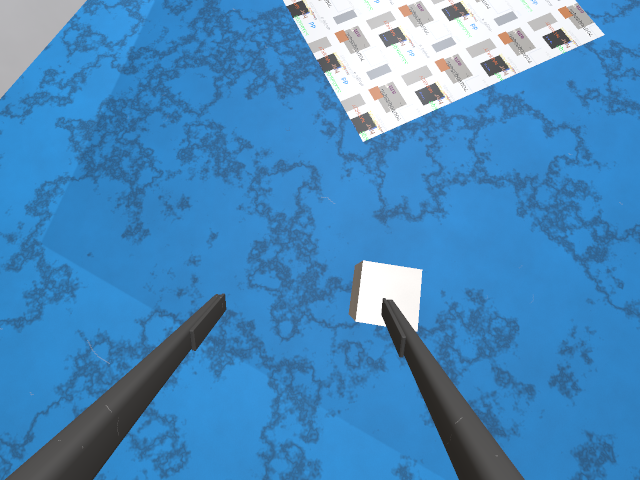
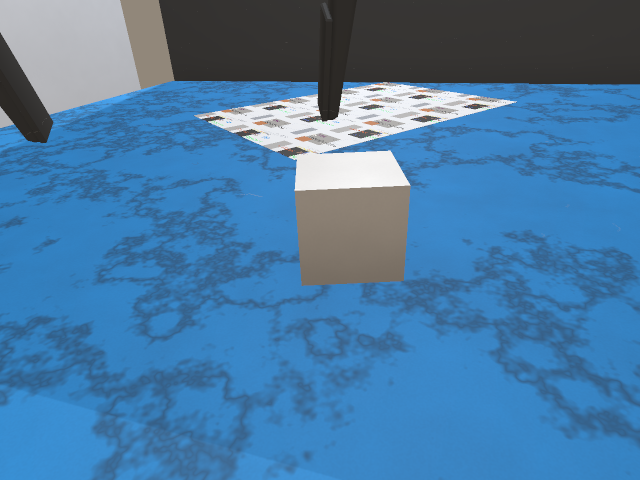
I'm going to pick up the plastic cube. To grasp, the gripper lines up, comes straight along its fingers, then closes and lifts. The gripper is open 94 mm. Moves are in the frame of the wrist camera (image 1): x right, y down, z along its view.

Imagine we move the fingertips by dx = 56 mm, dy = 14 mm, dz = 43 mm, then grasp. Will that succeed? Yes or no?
Yes

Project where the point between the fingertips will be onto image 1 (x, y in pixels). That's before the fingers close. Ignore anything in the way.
(378, 307)

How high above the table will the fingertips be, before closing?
22 mm
